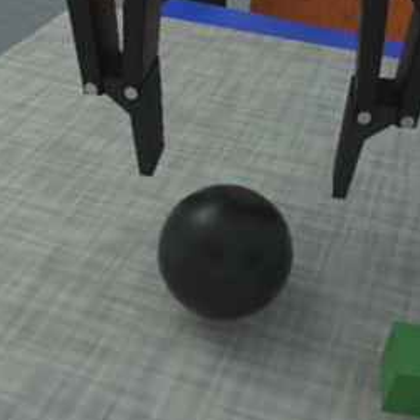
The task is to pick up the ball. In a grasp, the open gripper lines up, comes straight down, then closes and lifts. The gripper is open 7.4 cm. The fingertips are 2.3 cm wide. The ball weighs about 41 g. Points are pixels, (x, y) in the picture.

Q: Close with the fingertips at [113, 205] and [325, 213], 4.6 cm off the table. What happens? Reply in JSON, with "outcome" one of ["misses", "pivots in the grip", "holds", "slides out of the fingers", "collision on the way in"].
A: {"outcome": "slides out of the fingers"}
